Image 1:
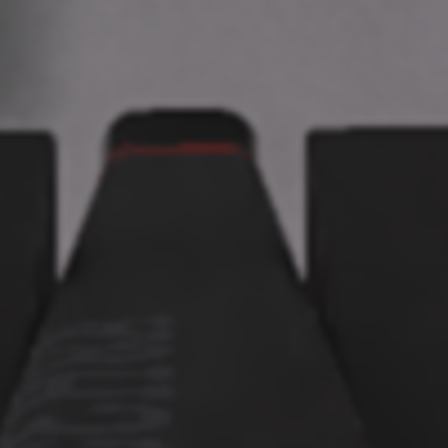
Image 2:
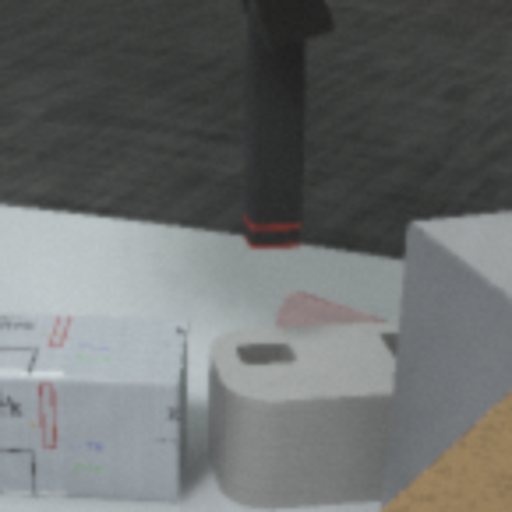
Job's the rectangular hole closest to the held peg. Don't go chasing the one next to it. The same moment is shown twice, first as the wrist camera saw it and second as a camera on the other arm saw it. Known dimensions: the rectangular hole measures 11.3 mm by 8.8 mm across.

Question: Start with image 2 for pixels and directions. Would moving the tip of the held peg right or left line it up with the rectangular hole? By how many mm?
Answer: 0.3 mm left

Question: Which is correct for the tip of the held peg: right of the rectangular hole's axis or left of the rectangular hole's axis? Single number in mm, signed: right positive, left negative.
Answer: 0.3

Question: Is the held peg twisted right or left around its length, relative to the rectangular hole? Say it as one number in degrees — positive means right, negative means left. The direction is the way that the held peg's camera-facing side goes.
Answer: 0

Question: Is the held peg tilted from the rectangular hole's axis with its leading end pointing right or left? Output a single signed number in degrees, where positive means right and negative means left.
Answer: 0
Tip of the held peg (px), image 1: (181, 255)
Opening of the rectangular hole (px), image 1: (179, 213)
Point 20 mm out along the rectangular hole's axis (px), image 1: (180, 251)
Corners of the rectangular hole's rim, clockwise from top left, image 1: (100, 109), (258, 107), (259, 318), (99, 320)
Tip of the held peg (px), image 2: (271, 241)
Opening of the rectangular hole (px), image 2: (266, 353)
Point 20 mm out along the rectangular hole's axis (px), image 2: (269, 262)
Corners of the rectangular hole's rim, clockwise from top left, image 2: (234, 345), (288, 342), (298, 362), (243, 365)
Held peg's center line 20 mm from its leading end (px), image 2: (274, 143)
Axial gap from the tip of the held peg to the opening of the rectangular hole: 24.6 mm
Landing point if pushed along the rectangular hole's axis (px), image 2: (267, 353)
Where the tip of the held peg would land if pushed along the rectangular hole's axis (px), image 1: (180, 206)
